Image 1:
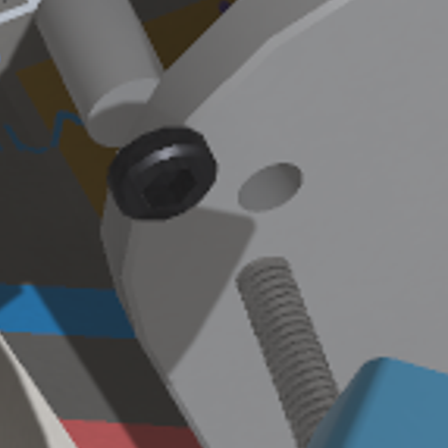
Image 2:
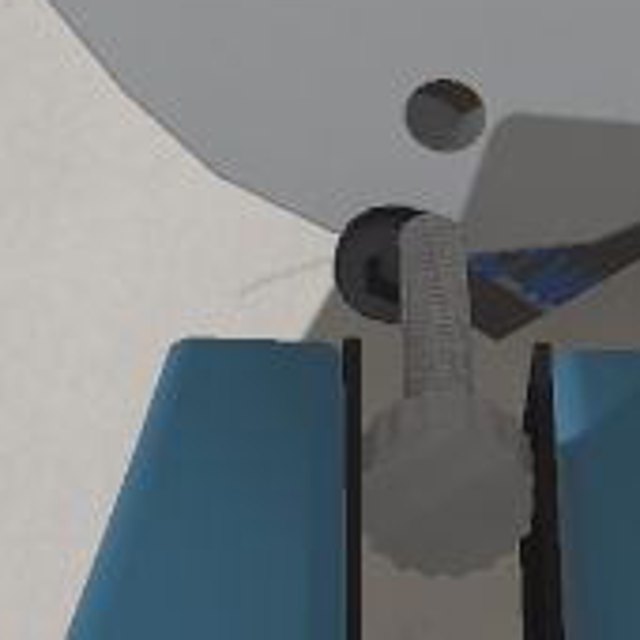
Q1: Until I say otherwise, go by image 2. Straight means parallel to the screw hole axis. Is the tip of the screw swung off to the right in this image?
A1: No.
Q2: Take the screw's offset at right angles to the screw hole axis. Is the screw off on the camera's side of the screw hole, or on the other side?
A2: the other side
